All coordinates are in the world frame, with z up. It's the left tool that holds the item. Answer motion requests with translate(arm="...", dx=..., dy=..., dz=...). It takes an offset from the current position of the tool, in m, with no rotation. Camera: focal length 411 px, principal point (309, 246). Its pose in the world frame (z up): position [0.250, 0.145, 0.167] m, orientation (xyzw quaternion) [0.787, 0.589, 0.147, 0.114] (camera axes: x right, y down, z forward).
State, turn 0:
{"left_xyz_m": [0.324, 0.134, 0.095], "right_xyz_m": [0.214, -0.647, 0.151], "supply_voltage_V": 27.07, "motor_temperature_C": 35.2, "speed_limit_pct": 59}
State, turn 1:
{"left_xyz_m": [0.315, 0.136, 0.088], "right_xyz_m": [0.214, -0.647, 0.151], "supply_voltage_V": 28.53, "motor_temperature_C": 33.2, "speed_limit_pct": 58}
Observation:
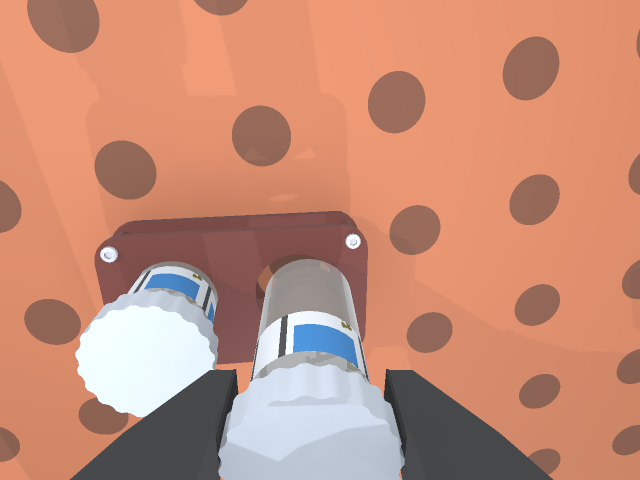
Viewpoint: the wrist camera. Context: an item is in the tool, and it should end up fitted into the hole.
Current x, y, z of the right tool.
[0.214, -0.647, 0.151]
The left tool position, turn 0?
[0.324, 0.134, 0.095]
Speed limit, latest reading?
58%
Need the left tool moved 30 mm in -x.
translate(arm="left", dx=-0.030, dy=0.000, dz=0.000)
